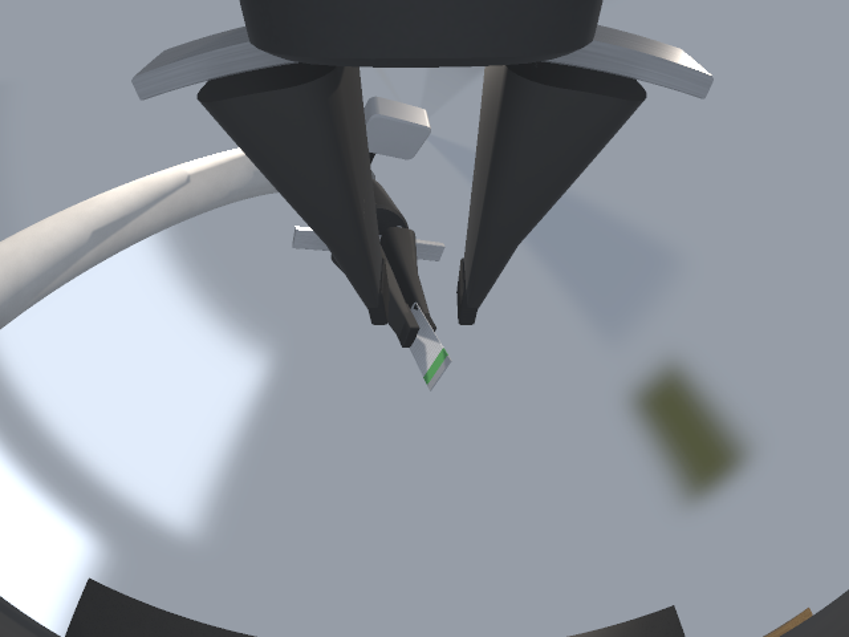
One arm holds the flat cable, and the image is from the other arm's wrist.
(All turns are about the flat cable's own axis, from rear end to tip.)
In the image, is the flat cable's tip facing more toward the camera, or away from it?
Toward
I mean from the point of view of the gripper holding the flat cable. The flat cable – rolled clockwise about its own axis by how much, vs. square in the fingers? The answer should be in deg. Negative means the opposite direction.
-15
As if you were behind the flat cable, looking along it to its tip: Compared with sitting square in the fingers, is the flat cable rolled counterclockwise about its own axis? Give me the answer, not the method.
Yes
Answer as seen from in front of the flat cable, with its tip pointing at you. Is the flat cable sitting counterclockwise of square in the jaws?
No
